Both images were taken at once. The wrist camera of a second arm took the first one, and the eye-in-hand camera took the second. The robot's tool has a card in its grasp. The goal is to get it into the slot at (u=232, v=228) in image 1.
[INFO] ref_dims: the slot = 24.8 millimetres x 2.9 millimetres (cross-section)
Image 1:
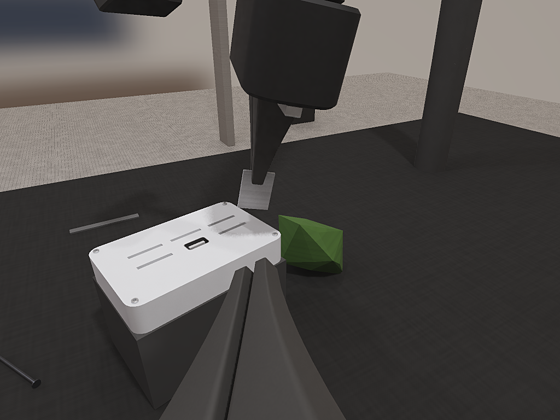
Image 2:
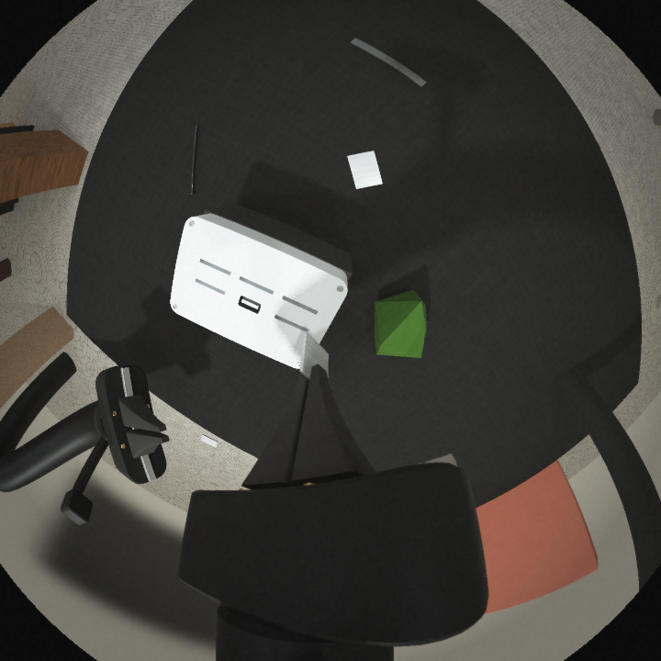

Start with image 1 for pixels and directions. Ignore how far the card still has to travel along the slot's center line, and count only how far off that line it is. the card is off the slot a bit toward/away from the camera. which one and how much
away, 11.6 mm
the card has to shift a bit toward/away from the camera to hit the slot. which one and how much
toward, 11.6 mm
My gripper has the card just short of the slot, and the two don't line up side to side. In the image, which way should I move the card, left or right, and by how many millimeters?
Left, 16.3 mm
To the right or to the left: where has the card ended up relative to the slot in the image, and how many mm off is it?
To the right, 16.3 mm
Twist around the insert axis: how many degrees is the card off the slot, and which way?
31°, clockwise
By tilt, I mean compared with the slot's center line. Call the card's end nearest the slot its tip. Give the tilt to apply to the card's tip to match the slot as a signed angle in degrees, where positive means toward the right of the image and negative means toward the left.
+11°
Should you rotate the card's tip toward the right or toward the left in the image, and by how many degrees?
Toward the right, 11°
